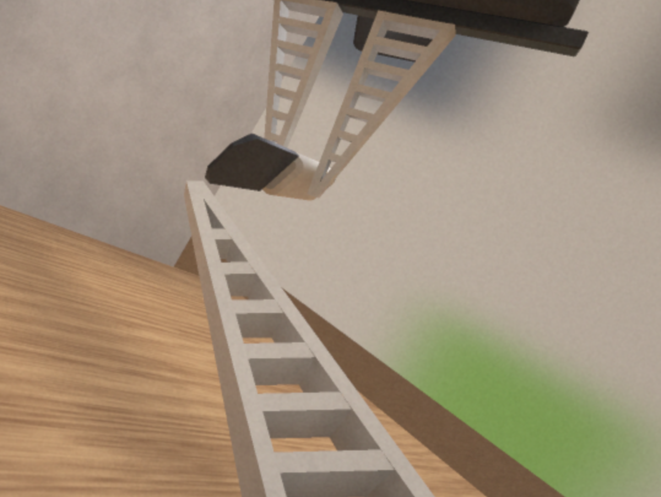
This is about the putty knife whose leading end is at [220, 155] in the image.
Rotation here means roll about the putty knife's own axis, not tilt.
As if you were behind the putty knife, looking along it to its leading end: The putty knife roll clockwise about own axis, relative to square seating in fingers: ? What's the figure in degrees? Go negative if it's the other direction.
-26
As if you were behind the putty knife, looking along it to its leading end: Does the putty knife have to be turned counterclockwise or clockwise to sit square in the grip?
Clockwise
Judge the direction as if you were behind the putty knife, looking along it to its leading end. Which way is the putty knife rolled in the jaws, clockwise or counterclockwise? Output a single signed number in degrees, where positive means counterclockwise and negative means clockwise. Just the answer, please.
26
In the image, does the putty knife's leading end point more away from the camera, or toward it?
Toward
